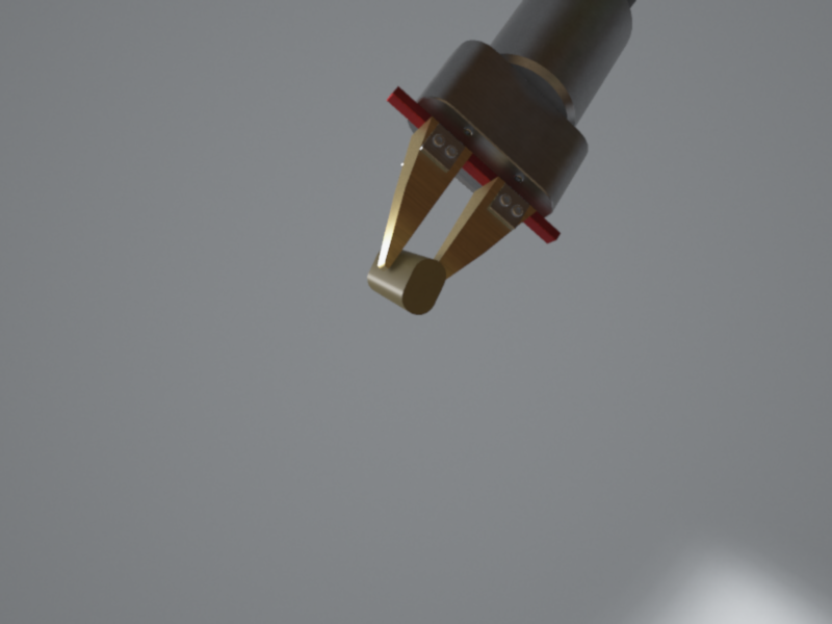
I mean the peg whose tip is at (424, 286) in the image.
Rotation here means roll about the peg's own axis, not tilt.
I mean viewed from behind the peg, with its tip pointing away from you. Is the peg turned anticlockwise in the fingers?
No
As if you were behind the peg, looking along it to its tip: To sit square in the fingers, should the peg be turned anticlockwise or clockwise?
Anticlockwise
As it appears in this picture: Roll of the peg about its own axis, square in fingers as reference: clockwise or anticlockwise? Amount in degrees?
Anticlockwise, 13°
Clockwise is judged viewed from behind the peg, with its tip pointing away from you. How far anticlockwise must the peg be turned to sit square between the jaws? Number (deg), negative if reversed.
13
